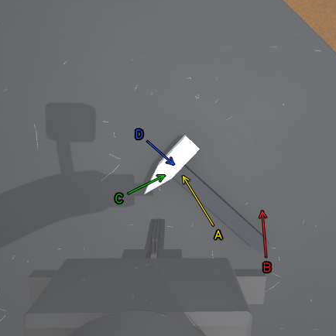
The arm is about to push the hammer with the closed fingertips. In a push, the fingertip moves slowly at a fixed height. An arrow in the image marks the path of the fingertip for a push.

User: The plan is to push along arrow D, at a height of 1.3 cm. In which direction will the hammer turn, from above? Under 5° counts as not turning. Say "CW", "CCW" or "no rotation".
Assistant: no rotation
